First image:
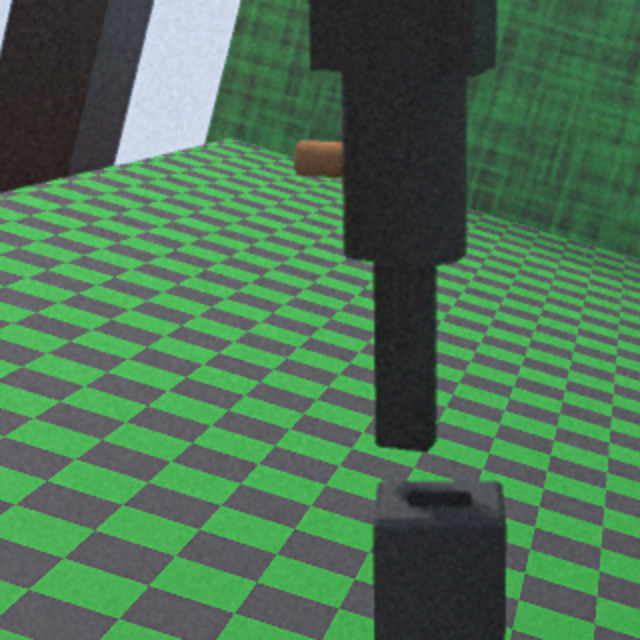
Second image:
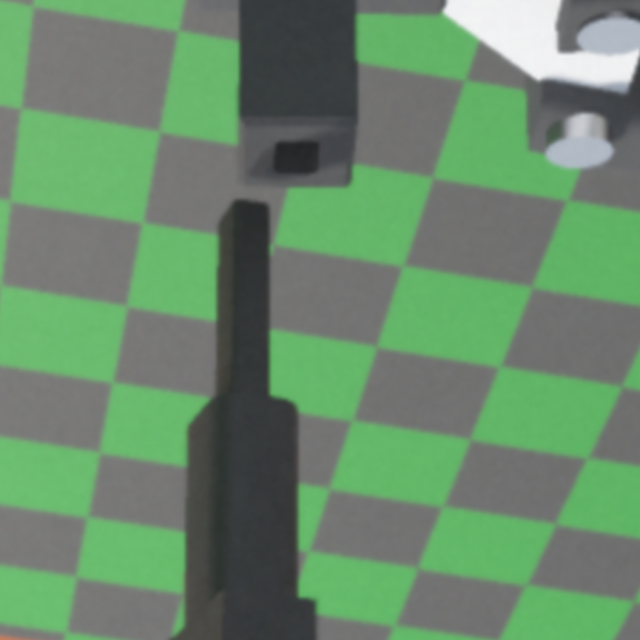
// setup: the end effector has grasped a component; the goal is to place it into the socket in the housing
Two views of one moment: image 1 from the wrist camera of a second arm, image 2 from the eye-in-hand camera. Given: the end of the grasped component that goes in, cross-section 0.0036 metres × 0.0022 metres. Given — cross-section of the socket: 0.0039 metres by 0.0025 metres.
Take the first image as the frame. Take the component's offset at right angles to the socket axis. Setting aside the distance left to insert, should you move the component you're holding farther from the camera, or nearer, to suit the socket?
Nearer

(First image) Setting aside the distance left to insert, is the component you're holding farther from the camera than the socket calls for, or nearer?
Farther

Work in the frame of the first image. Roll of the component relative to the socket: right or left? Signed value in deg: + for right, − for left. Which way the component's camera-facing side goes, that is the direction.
-17.5

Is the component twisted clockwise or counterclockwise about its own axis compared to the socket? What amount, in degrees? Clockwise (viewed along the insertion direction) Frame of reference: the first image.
17.5° clockwise
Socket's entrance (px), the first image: [439, 498]
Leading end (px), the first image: [406, 444]
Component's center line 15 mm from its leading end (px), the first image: [404, 209]
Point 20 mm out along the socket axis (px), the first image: [439, 176]
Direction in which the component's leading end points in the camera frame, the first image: [0.00, 0.97, 0.26]
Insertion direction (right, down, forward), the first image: [0.00, 0.97, 0.26]
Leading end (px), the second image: [243, 213]
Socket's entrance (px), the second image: [296, 157]
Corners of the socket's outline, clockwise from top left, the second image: [274, 140], [320, 140], [317, 174], [273, 174]
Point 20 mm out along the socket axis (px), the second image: [297, 499]
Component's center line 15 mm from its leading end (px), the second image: [241, 466]
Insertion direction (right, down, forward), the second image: [0.01, -0.91, 0.41]
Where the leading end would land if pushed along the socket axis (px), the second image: [243, 174]
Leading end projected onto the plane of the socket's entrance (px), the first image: [406, 480]
